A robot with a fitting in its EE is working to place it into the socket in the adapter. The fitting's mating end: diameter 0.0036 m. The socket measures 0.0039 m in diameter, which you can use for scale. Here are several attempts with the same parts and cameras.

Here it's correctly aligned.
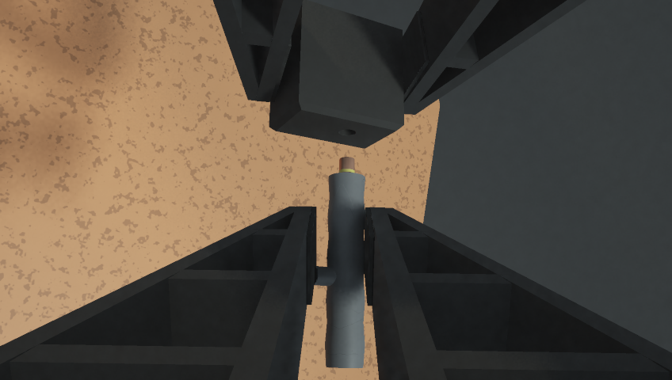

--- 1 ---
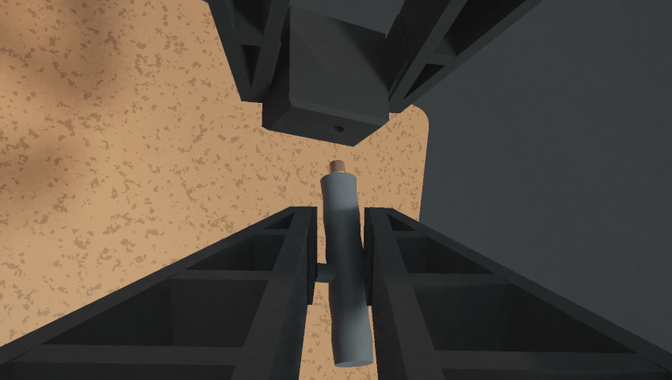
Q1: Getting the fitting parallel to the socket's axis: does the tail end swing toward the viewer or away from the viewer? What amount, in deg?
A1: Away, 7°
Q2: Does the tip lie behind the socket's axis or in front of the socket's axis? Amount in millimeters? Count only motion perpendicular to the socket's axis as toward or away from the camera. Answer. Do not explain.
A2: In front, 3.5 mm
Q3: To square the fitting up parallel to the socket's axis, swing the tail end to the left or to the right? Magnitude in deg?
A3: Left, 4°
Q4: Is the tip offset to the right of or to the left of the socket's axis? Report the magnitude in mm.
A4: Right, 0.1 mm
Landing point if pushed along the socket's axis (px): (336, 123)

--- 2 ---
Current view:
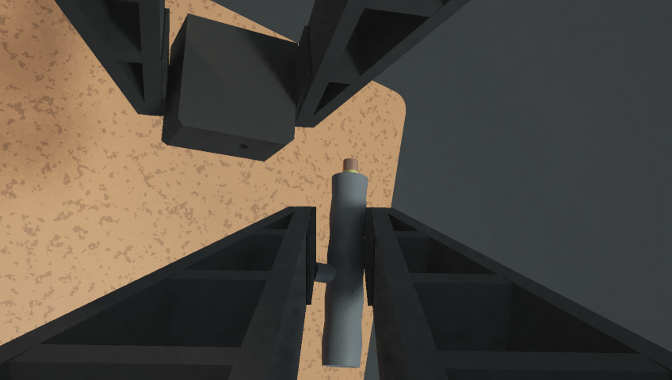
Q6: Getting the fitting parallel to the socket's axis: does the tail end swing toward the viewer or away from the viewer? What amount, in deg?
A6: Away, 5°
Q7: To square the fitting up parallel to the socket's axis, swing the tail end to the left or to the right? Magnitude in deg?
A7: Right, 3°
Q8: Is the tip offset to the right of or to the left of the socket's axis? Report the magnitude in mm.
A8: Right, 26.3 mm
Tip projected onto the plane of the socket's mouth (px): (350, 148)

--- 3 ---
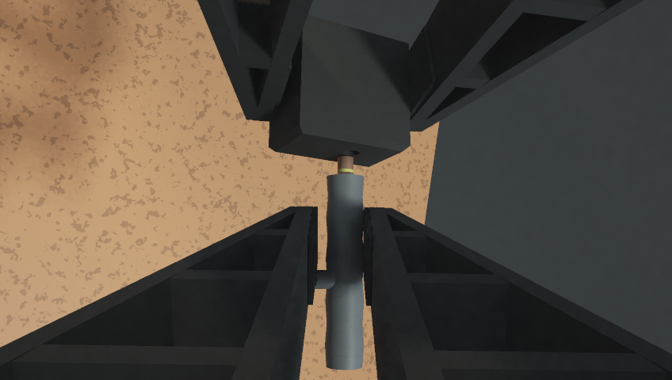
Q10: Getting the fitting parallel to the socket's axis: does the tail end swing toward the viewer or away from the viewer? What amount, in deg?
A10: Toward, 6°
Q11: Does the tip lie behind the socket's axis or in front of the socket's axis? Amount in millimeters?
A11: Behind, 2.3 mm
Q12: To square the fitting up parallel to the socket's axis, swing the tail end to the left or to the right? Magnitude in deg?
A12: 0°
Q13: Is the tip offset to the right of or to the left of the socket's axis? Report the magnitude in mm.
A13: Left, 1.2 mm
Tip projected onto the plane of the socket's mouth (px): (345, 156)

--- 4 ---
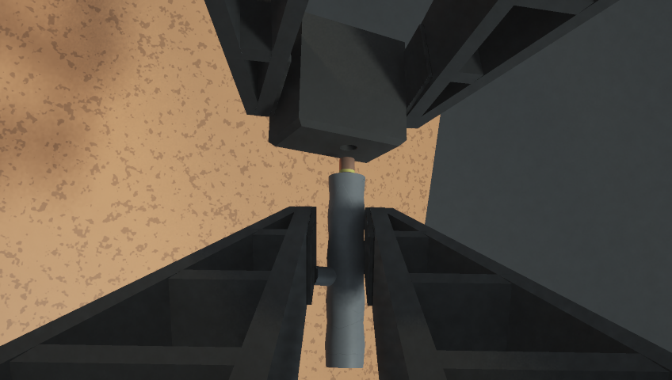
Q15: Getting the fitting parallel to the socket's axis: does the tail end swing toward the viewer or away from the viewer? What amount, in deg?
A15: 0°
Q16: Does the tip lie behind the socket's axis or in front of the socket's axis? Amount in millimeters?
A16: Behind, 2.0 mm
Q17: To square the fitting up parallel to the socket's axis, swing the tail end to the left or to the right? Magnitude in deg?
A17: 0°
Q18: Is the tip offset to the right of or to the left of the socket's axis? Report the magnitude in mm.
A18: Left, 0.3 mm
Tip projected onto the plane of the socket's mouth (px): (347, 150)

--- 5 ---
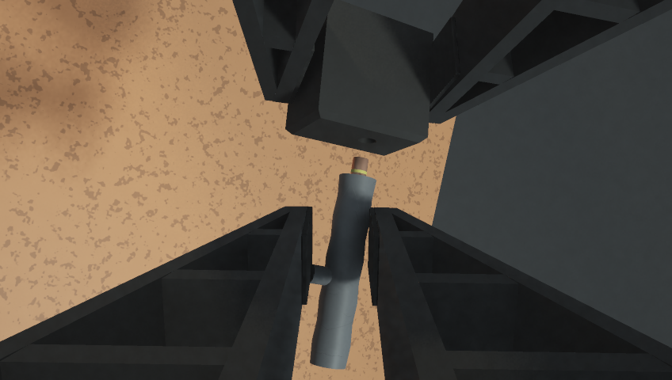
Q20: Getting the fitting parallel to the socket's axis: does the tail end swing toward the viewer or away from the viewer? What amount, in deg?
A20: Toward, 4°
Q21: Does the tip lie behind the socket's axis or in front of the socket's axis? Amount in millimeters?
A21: Behind, 3.8 mm
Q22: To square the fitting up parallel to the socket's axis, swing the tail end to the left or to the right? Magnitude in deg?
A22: Right, 5°
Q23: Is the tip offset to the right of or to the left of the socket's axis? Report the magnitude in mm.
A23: Left, 1.1 mm
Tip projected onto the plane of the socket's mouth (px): (362, 145)

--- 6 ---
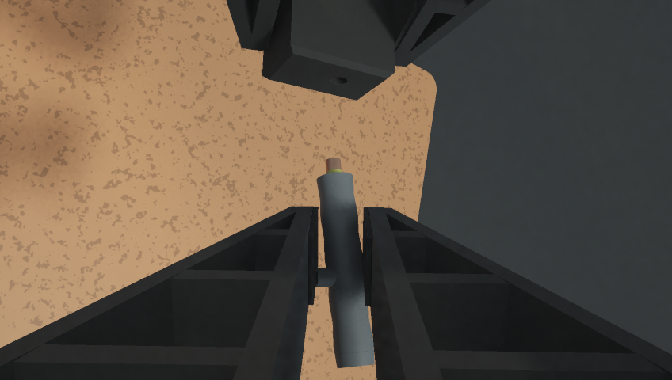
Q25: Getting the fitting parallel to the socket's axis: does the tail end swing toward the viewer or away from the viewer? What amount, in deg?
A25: Away, 2°
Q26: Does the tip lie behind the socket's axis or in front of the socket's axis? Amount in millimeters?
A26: Behind, 1.5 mm
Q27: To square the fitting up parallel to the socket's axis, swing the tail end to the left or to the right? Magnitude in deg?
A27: Left, 7°
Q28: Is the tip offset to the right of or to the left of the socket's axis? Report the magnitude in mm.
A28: Left, 1.1 mm
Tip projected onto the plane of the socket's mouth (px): (334, 83)

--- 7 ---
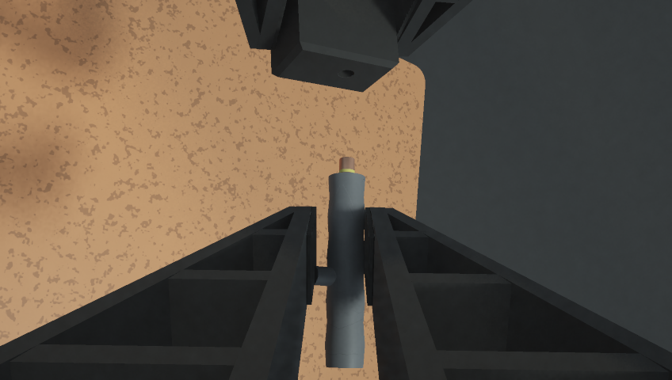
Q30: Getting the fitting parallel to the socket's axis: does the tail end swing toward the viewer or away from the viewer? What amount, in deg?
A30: 0°
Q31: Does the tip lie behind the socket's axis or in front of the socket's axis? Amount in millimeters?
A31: In front, 3.3 mm
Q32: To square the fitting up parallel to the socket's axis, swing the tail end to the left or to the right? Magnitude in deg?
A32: Right, 4°
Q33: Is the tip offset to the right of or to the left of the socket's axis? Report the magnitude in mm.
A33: Left, 1.1 mm
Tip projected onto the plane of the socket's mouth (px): (341, 68)
